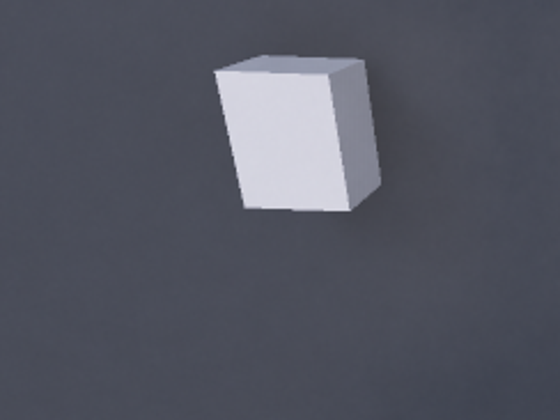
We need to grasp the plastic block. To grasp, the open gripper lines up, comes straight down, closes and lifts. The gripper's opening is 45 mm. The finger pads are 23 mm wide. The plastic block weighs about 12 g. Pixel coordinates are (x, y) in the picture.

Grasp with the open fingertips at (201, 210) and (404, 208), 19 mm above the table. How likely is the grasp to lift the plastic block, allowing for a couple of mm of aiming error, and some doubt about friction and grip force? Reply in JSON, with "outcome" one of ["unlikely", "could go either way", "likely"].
{"outcome": "could go either way"}
